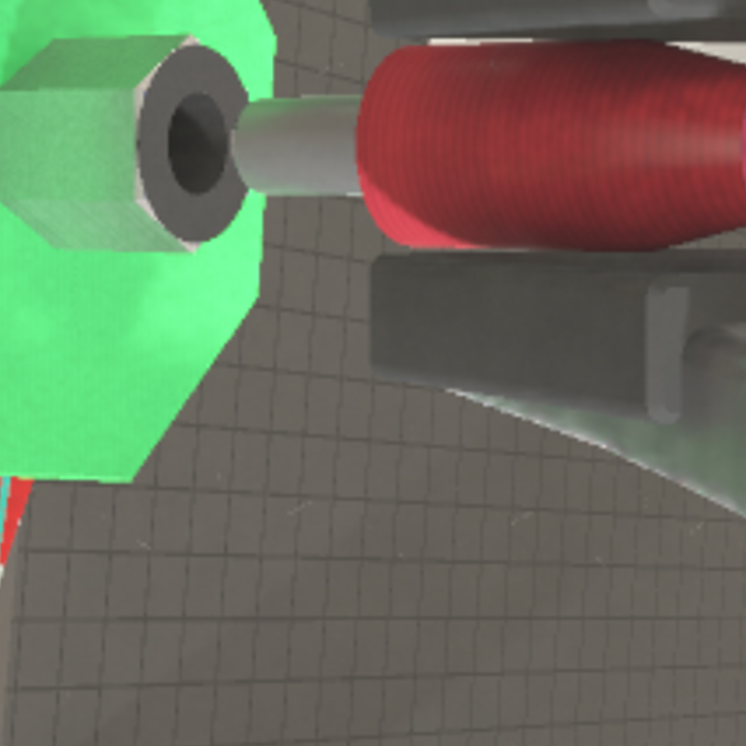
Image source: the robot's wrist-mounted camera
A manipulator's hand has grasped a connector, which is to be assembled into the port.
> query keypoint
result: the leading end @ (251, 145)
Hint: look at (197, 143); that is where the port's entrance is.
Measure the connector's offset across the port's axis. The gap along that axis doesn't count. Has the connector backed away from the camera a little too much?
No

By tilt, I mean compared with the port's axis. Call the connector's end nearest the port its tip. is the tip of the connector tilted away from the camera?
yes

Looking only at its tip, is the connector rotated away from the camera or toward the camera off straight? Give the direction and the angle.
Away from the camera, 3°
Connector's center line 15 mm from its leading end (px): (478, 145)
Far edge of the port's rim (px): (227, 143)
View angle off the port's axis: 54°
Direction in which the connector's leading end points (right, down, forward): [-0.69, 0.00, 0.73]
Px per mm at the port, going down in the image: 16.5
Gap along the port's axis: 7 mm
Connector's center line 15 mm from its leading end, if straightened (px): (486, 145)
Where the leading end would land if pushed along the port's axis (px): (148, 145)
